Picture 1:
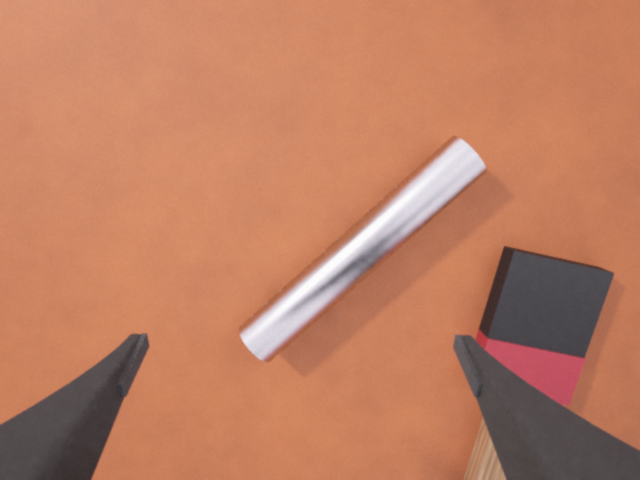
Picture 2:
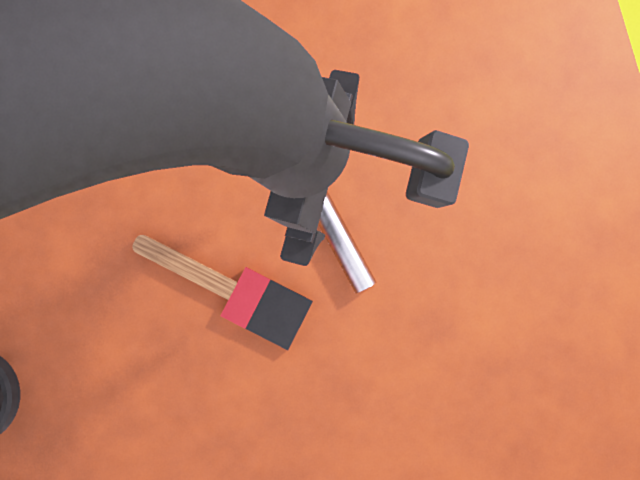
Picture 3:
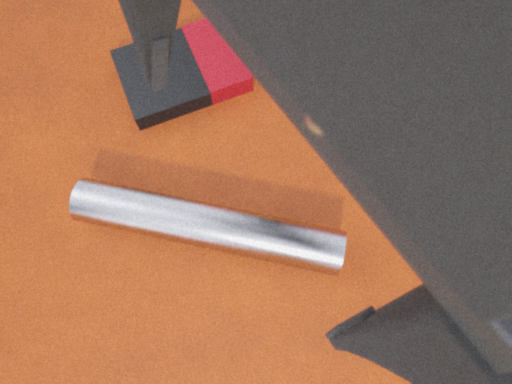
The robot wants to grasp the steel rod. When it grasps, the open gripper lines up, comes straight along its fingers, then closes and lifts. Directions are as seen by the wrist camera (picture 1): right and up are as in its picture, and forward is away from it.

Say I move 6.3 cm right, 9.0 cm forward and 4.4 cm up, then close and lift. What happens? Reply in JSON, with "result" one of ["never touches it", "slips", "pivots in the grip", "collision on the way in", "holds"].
{"result": "pivots in the grip"}

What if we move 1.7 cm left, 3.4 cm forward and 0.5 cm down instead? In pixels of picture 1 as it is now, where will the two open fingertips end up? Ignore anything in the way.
[134, 333] and [377, 334]

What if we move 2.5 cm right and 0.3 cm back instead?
[238, 341] and [547, 342]

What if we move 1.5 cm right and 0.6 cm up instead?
[202, 317] and [505, 319]

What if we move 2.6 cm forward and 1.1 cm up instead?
[176, 290] and [432, 292]
